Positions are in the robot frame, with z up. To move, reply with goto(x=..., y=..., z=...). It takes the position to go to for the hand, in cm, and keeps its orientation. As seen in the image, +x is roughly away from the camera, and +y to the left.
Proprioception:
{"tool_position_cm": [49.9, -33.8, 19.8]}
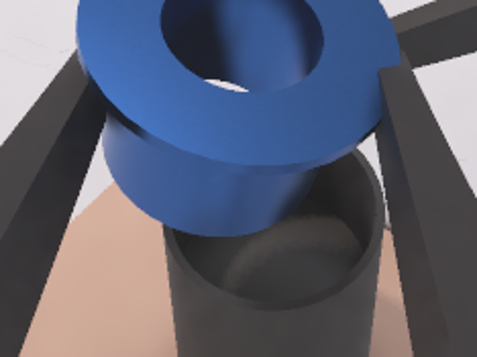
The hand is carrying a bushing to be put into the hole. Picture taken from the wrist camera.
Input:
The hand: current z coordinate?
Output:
19.8 cm
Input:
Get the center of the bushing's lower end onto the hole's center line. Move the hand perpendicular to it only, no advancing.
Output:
goto(x=49.8, y=-34.8, z=19.8)
